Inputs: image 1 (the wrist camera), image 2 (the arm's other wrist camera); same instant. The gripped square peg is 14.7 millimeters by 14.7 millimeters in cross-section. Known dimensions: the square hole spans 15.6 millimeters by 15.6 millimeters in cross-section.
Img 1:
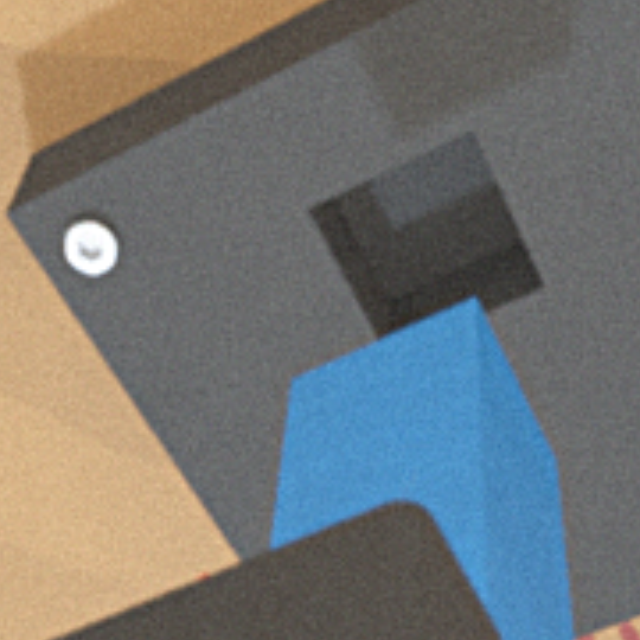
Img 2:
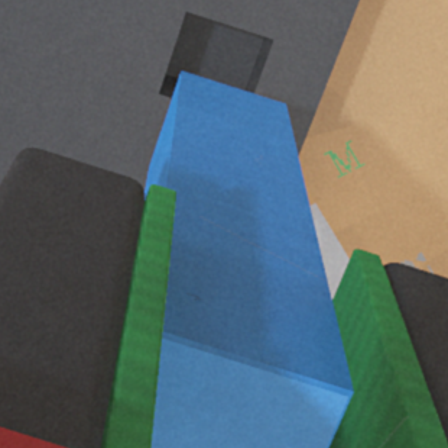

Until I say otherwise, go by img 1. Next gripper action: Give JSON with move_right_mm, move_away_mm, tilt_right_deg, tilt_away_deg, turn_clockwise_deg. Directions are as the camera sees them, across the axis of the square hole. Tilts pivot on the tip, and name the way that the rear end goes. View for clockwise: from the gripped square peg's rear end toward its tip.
{"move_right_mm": 0.0, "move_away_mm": 0.2, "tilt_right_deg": 0, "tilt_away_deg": 0, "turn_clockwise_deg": 0}
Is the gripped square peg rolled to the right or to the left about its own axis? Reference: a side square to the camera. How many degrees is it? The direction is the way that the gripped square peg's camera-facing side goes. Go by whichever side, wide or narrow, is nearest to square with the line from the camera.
Left, 26 degrees
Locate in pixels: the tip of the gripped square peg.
[426, 418]
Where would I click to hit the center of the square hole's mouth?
[428, 248]
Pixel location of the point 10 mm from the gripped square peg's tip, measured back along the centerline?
[425, 493]
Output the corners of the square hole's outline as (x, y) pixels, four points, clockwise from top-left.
[307, 209], [473, 129], [545, 287], [387, 356]
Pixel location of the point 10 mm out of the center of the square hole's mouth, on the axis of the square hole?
[427, 303]
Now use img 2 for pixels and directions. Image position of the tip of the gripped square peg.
[216, 134]
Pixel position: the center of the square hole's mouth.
[215, 67]
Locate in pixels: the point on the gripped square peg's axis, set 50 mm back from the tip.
[217, 407]
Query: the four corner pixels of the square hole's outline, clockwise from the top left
[186, 11], [274, 39], [244, 121], [158, 94]
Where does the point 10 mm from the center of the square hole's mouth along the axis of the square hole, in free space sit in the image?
[215, 87]
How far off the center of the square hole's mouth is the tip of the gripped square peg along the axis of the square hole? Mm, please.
28 mm
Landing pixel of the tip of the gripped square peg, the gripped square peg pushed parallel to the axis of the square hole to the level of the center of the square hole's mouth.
[216, 67]
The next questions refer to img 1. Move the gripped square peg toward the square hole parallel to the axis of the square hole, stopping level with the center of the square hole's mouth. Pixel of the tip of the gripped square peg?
[427, 247]
